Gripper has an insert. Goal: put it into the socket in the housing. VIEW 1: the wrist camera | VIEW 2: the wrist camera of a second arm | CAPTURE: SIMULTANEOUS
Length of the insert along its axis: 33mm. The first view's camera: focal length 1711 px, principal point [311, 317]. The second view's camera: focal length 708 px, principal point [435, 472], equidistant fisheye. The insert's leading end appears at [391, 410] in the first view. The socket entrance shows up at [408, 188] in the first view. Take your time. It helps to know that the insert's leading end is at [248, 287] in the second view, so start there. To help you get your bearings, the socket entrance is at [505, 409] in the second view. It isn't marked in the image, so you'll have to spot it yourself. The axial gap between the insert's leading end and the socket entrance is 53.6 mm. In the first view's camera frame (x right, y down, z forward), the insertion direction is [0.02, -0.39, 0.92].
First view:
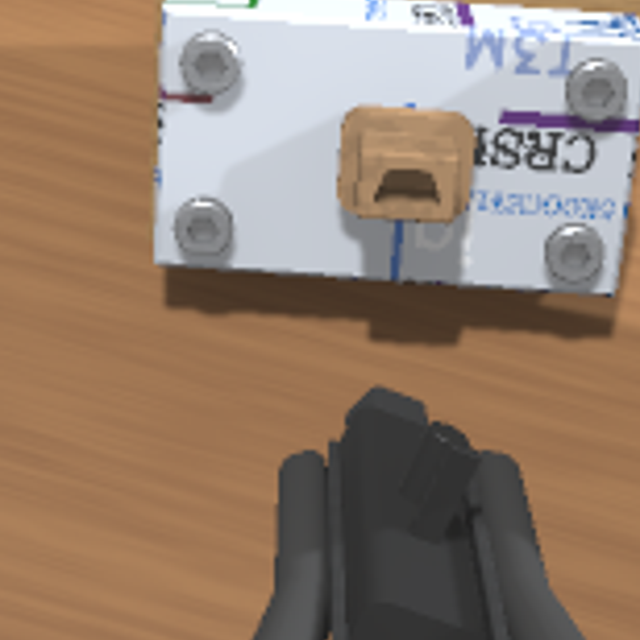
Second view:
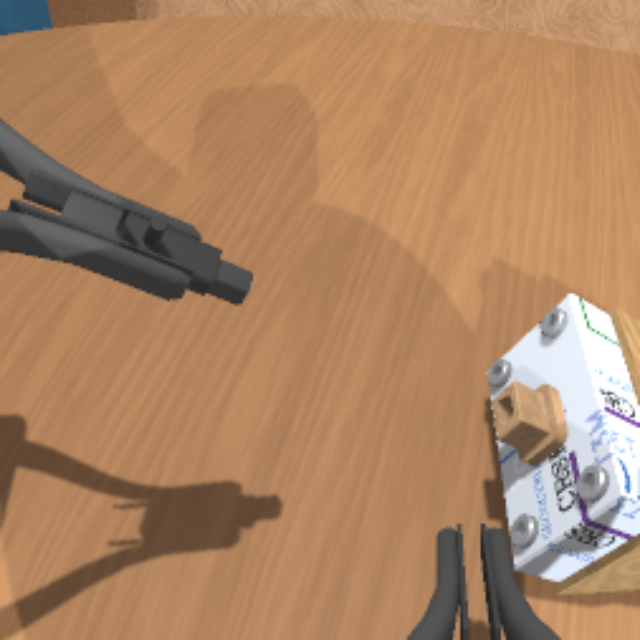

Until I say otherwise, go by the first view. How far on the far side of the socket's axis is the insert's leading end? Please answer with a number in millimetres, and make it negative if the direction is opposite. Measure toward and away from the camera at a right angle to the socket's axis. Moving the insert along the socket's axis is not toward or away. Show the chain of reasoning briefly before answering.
The first view: tip at [391, 410], socket at [408, 188]
The second view: tip at [248, 287], socket at [505, 409]
Let g be the gap along the axis, d the offset away from the first view's camera, and s the offset to the right in the first view
s ≈ -3.1 mm
In the first view it looks 16.3 mm out along the axis: 0.32 g + 0.95 d + 0.03 s = 16.3
In the second view it looks 46.0 mm out along the axis: 0.84 g + 0.28 d - 0.47 s = 46.0
Solving: g = 53.3 mm, d = -0.7 mm
Answer: -0.7

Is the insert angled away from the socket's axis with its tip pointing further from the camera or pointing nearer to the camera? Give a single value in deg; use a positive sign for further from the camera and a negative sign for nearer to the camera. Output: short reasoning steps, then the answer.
Tip at [391, 410]
30 mm back along its center line: [413, 625]
If it were straight, that would be at [404, 634]
The difference has a component of 8.6 px nearer to the camera
At about 14.59 px/mm, that's 8.6 / 14.59 = 0.6 mm
Its back end leans asin(0.6 / 30) = 1° that way, so its tip points further from the camera
Answer: 1

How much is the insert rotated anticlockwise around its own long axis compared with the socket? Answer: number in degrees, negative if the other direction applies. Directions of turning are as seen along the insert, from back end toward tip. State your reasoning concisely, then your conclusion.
Across its tip, its midline runs from [357, 397] to [425, 423]
Matched to the socket, that would run from [354, 408] to [428, 412]
So it's rolled about 18° clockwise
Answer: -18
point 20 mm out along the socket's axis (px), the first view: [415, 256]
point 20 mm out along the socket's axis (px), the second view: [418, 372]
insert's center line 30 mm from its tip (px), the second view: [78, 219]
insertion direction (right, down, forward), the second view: [0.82, 0.29, 0.50]
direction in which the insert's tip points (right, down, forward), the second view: [0.80, 0.29, 0.52]
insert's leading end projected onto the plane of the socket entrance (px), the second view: [504, 396]
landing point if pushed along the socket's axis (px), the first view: [377, 184]

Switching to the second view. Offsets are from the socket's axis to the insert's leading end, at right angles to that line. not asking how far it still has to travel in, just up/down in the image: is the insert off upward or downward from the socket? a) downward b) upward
b

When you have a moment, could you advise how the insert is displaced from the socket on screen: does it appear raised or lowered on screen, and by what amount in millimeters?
Raised, 2.2 mm

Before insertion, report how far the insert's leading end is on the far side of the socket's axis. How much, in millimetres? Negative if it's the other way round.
2.3
